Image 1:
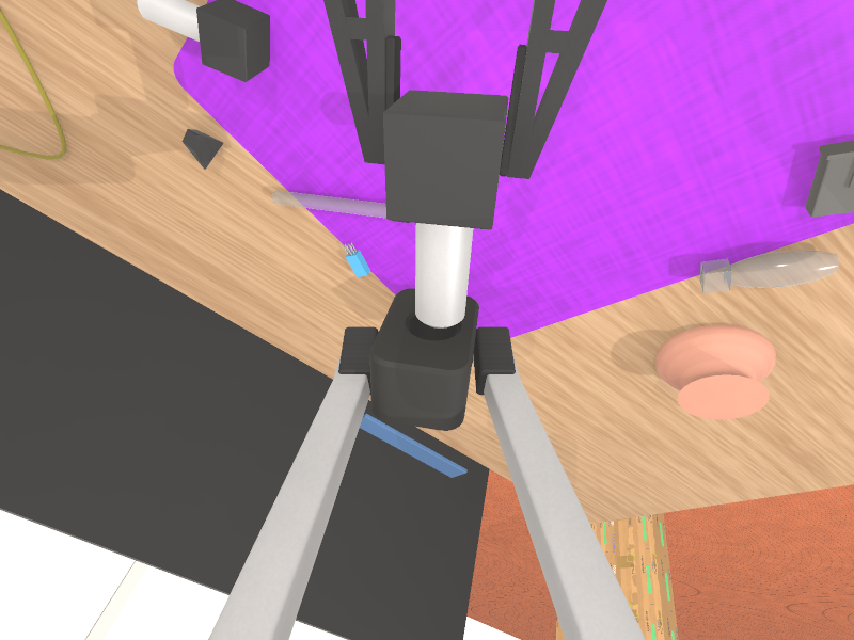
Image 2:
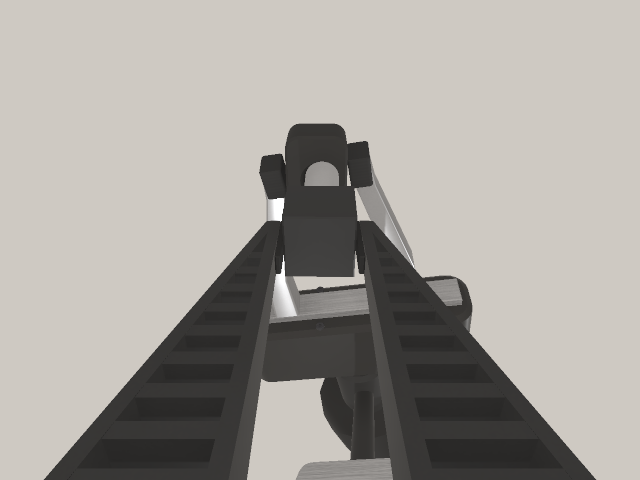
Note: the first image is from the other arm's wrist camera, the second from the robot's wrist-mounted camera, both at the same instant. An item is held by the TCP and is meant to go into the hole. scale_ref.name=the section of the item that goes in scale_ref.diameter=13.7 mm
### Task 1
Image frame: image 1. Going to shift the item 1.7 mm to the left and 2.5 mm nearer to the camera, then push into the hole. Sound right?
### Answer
No. Swing the item's back end 3.3 deg further from the camera, pivoting on its tip. Then make that move, and push it straight in.
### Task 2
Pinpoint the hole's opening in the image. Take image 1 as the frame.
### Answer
(433, 323)
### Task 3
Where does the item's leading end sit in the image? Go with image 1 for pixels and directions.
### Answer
(439, 317)
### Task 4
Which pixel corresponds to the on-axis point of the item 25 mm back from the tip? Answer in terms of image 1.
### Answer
(444, 235)
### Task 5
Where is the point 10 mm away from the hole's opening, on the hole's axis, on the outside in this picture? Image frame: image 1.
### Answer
(435, 292)
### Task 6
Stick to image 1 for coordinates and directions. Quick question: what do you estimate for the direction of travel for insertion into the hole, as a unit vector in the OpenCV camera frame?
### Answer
[-0.05, 0.83, 0.56]
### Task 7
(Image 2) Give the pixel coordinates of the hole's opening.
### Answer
(318, 180)
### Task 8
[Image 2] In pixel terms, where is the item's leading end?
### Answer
(322, 175)
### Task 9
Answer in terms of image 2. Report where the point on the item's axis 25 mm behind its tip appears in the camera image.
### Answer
(321, 203)
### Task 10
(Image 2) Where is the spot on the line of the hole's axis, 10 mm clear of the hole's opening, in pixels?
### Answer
(318, 190)
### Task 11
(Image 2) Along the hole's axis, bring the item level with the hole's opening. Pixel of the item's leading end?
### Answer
(322, 174)
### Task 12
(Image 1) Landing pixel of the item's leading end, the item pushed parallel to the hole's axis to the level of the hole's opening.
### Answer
(439, 319)
